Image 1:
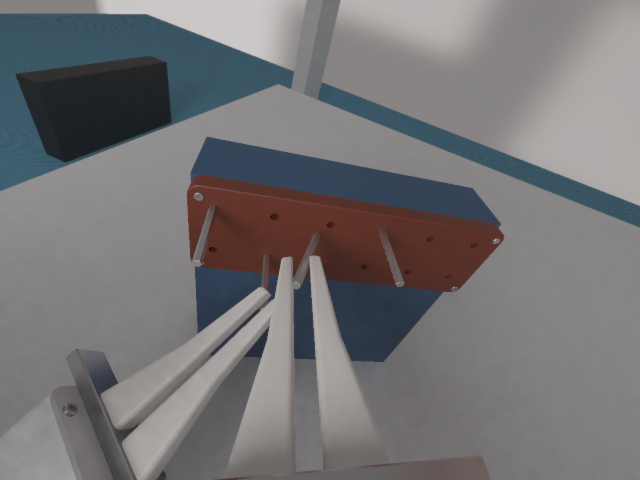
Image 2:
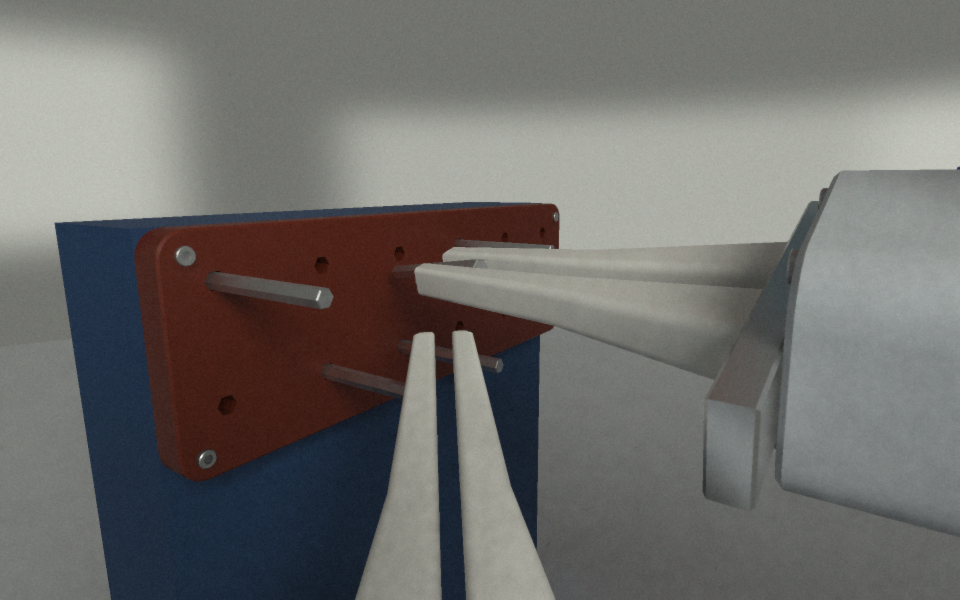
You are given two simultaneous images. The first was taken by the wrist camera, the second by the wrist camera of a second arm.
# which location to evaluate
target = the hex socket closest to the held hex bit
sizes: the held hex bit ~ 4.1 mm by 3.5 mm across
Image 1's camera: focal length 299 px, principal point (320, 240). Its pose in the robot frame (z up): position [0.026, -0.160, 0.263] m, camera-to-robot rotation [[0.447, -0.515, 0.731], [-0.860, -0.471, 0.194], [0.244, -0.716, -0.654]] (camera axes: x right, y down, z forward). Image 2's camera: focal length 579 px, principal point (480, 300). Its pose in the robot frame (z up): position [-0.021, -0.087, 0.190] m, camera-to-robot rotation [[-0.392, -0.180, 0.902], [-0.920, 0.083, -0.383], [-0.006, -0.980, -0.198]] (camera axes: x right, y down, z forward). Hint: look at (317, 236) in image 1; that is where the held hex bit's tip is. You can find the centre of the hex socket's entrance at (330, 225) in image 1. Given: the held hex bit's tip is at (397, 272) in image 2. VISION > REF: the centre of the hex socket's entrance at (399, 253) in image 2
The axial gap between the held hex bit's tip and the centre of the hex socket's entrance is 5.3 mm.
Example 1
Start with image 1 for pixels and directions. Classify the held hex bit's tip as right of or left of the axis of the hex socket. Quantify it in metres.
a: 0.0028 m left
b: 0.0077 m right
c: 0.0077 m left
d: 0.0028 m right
c
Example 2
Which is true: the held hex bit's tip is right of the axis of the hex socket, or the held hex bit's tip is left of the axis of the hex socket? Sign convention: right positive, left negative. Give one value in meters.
-0.0077
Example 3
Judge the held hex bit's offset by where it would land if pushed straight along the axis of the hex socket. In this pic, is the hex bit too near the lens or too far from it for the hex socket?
Too far
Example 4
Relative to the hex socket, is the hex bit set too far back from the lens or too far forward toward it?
Too far back from the lens, 1.6 mm.
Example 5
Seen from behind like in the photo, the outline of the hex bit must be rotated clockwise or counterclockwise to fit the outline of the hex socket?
counterclockwise
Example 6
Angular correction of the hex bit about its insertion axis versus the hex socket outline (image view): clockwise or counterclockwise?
counterclockwise
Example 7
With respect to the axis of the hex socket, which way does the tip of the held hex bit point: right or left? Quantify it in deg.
Right, 14 degrees
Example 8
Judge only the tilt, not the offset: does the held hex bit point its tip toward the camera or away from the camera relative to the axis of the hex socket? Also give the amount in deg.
Away, 15 degrees
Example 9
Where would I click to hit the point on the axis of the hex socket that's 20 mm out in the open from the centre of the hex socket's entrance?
(335, 252)
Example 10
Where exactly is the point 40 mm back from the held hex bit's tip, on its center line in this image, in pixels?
(295, 285)
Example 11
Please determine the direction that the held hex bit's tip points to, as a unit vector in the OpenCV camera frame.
[0.20, -0.50, 0.84]
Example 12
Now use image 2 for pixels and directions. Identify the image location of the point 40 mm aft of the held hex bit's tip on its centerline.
(480, 267)
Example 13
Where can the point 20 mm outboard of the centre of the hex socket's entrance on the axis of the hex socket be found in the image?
(453, 258)
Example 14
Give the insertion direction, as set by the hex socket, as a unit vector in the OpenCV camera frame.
[-0.82, -0.11, 0.56]
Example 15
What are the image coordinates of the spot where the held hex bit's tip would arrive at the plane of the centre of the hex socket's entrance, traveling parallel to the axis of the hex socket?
(384, 270)
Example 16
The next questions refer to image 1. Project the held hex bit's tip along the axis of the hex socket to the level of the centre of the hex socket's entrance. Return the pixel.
(316, 229)
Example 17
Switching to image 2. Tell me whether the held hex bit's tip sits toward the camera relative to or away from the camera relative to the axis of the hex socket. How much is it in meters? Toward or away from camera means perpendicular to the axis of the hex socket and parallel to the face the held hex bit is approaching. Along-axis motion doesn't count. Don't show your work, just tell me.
Toward, 0.0058 m
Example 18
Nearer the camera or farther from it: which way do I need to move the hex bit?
Farther from it.
